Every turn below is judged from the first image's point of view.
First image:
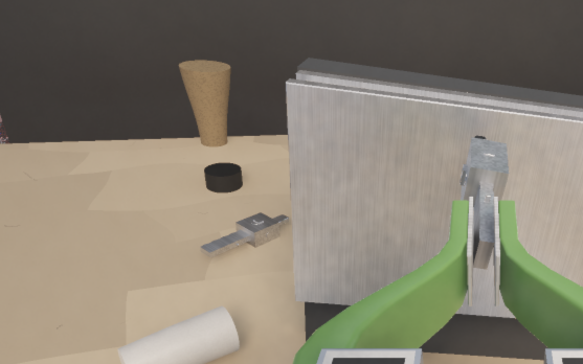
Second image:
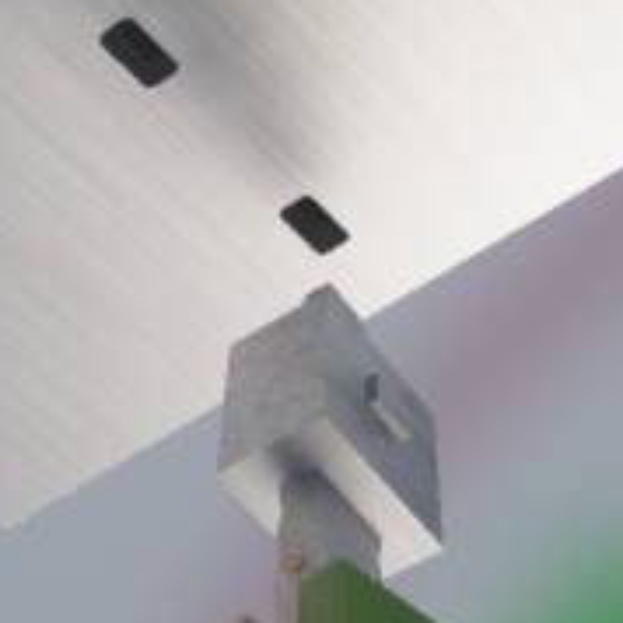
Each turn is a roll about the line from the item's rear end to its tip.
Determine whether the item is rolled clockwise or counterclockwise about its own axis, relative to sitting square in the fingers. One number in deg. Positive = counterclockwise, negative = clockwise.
-12
